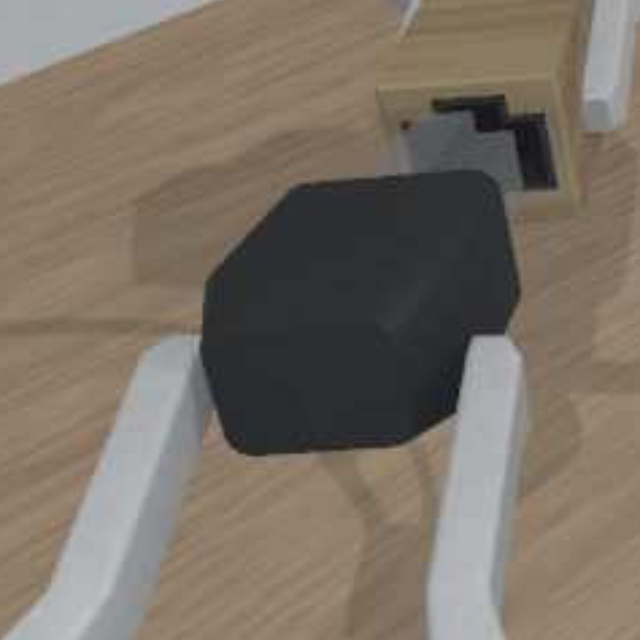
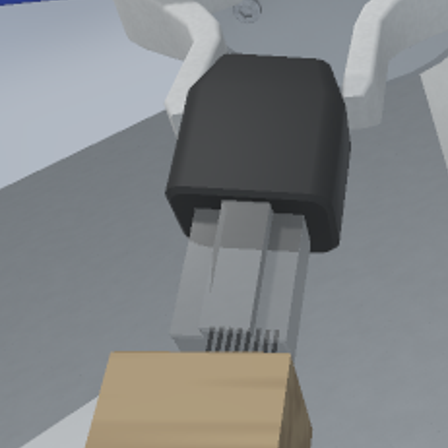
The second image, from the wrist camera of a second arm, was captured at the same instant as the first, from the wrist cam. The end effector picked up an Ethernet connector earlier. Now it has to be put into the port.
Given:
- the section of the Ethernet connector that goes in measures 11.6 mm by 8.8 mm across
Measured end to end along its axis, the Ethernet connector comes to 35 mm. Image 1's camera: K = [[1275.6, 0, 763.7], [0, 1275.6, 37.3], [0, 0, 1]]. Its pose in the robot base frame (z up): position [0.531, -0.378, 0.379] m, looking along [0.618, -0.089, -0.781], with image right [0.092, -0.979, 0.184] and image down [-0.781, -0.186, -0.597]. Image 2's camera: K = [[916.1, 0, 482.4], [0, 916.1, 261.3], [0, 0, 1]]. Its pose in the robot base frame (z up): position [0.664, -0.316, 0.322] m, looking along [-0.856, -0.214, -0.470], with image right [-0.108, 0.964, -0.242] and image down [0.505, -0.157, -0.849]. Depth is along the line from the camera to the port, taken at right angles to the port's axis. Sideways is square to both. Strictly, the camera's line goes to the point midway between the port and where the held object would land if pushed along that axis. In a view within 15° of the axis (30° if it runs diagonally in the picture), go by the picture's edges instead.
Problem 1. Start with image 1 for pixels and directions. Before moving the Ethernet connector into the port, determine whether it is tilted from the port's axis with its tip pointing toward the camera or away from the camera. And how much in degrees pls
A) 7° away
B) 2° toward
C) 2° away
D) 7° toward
A
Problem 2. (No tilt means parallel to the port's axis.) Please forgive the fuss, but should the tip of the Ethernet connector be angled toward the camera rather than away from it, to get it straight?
Yes
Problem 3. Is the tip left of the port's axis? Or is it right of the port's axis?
left
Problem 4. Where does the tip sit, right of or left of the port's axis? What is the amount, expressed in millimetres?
1.5 mm left
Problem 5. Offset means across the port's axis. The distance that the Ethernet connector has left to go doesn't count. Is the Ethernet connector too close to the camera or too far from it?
Too close
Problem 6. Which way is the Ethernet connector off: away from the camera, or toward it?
toward
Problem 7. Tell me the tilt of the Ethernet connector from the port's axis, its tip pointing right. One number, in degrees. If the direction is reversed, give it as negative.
6
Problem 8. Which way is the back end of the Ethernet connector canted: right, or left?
It's canted left.
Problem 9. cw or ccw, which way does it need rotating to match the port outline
cw
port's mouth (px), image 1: (480, 156)
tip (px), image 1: (457, 167)
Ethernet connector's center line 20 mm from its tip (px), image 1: (384, 277)
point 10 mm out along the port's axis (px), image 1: (457, 218)
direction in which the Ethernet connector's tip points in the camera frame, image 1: [0.06, -0.32, 0.94]
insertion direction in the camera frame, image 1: [0.01, -0.47, 0.89]
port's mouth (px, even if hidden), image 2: (219, 390)
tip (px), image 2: (233, 351)
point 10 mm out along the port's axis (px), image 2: (235, 308)
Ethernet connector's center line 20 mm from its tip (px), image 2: (261, 186)
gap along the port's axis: 3.8 mm
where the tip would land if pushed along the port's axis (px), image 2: (227, 384)
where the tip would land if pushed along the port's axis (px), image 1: (466, 145)
